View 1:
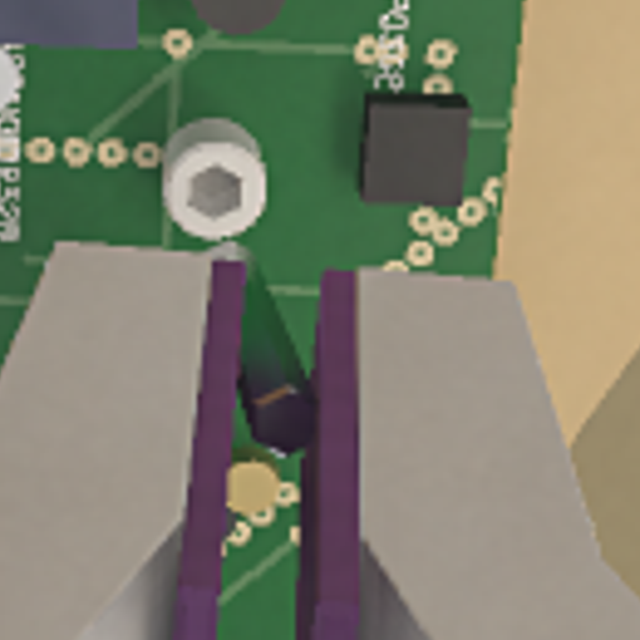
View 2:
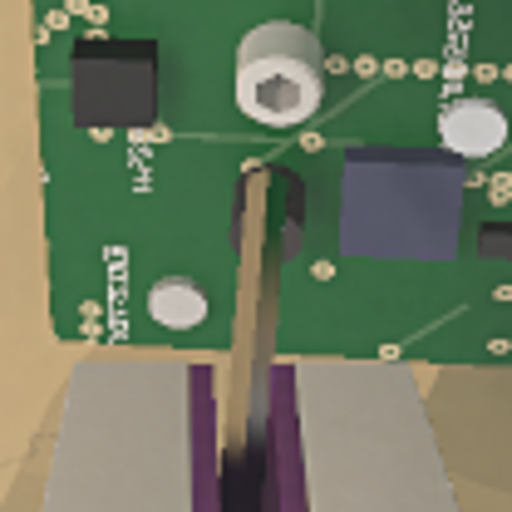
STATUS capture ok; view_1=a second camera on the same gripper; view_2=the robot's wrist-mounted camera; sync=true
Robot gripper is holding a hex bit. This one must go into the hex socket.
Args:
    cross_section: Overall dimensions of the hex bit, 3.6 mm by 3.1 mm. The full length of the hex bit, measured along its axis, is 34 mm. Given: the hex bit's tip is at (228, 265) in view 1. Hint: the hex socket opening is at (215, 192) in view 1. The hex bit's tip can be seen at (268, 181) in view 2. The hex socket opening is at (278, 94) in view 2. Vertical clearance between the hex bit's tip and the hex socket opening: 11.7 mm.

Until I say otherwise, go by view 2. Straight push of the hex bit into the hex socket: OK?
Not yet. Tilt the hex bit's back end 11.0° towards the camera, pivoting on its leading end. Then push it straight in.
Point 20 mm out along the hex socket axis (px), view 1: (232, 314)
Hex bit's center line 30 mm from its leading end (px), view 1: (277, 398)
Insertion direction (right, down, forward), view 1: [-0.02, -0.32, 0.95]
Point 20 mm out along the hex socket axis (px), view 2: (265, 256)
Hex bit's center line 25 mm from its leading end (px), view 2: (244, 456)
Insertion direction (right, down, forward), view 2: [0.10, -0.64, 0.76]
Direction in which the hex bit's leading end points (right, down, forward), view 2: [0.10, -0.78, 0.62]
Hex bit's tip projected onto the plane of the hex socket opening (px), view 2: (275, 90)
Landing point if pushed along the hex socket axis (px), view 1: (218, 197)
